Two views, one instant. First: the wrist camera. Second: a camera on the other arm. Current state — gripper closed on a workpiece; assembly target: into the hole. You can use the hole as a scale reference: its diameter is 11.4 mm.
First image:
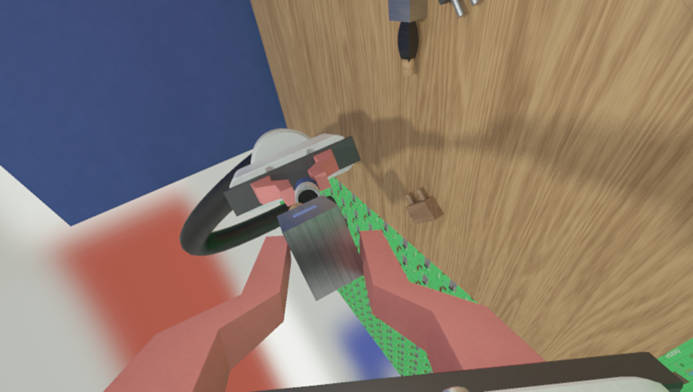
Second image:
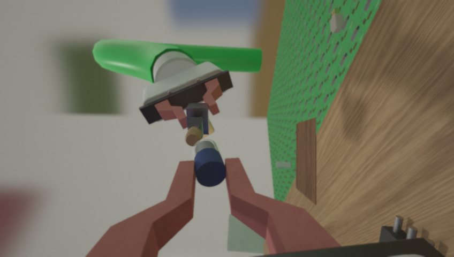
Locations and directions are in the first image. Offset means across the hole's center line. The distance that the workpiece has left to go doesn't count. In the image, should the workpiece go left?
No
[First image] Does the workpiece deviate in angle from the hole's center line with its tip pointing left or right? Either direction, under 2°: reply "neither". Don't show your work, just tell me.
left
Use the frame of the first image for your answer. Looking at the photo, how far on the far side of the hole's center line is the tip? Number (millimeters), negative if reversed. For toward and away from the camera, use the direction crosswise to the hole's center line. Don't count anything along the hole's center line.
2
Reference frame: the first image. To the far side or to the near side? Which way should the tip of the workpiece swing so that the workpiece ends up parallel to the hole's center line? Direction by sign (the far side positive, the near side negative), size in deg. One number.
-7.3
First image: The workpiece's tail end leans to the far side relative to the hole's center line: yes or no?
no
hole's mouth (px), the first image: (308, 199)
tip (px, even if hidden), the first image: (298, 211)
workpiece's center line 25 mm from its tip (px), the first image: (305, 223)
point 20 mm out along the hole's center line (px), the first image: (310, 211)
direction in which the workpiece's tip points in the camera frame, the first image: [-0.29, -0.14, 0.95]
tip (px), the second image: (192, 140)
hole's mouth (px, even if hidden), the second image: (205, 149)
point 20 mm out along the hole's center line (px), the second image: (201, 135)
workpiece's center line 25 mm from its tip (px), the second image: (195, 128)
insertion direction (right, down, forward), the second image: [0.23, 0.38, -0.90]
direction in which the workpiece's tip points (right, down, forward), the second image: [0.07, 0.31, -0.95]
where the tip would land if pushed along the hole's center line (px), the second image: (194, 151)
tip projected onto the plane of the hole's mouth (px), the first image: (297, 203)
